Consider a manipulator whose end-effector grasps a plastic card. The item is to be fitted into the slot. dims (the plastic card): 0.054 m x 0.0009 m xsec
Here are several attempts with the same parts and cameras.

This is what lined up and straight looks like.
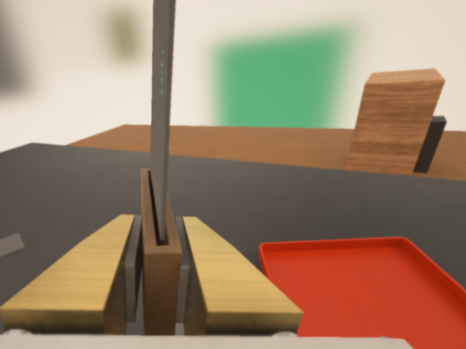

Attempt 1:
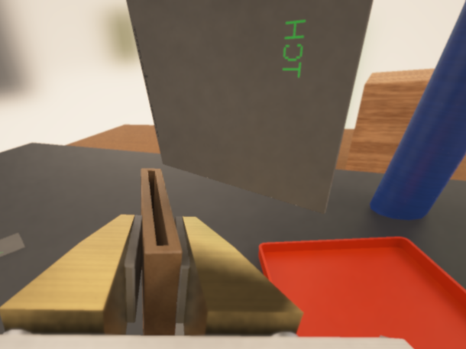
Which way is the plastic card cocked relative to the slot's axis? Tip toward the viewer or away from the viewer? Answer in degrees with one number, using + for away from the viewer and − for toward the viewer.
13
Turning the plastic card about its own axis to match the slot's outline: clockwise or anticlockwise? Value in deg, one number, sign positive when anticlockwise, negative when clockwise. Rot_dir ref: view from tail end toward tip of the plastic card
-38
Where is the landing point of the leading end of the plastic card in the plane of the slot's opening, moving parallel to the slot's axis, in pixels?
[223, 206]

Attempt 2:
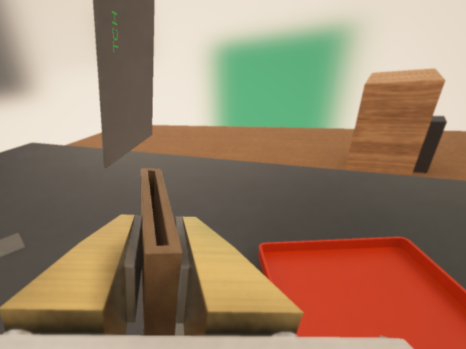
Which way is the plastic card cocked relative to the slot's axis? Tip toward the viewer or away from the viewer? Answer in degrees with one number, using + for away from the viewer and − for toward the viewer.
0
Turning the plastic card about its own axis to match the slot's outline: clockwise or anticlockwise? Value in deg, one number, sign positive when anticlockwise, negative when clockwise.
16
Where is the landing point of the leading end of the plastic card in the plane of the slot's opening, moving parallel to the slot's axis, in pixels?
[134, 173]

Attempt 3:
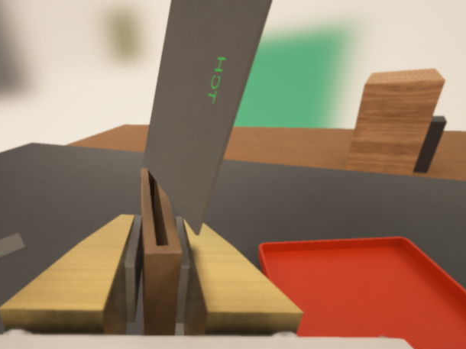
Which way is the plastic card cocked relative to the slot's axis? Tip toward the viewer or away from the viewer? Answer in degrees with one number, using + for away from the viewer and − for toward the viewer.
0
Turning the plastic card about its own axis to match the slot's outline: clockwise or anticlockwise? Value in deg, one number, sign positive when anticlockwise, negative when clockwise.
-13
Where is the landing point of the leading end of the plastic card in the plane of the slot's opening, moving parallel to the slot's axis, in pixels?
[163, 195]

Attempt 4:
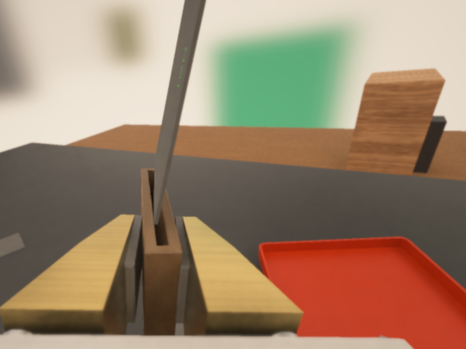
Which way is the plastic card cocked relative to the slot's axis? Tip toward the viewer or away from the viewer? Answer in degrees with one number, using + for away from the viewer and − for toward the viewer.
0
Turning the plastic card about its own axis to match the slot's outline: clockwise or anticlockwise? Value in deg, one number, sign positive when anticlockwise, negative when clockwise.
3
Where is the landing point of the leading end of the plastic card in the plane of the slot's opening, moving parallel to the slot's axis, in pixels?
[155, 192]

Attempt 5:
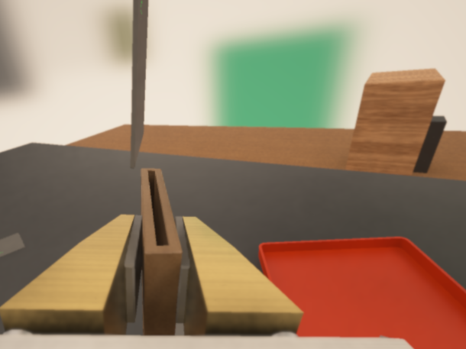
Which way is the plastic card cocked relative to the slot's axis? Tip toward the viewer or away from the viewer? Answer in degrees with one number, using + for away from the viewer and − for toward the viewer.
-2
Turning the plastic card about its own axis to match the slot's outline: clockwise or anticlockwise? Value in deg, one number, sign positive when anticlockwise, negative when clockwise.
3
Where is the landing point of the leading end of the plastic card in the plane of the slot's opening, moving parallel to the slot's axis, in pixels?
[139, 189]

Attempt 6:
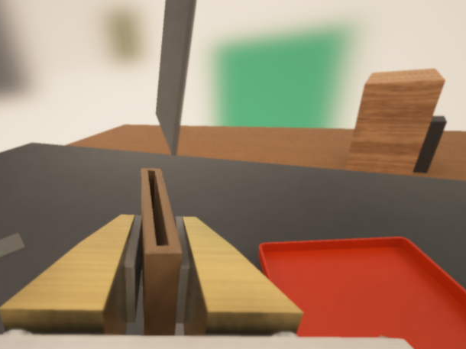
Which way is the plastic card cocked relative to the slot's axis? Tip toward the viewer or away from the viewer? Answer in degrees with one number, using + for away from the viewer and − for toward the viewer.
-1
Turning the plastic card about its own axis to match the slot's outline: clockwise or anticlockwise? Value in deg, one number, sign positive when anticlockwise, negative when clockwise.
1
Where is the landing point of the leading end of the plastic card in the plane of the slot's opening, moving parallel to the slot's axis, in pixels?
[159, 210]

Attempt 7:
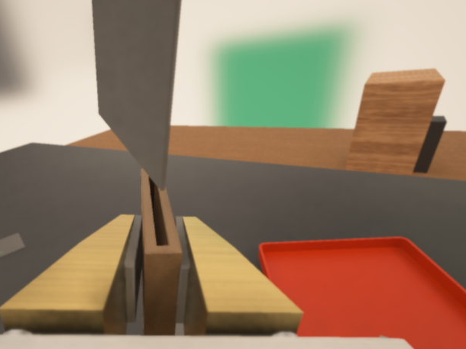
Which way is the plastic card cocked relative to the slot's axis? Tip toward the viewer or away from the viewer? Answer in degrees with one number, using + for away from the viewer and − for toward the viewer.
7
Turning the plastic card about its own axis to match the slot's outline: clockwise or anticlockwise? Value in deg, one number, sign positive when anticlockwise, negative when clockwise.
-18
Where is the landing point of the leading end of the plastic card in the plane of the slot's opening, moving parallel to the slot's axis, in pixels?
[124, 204]
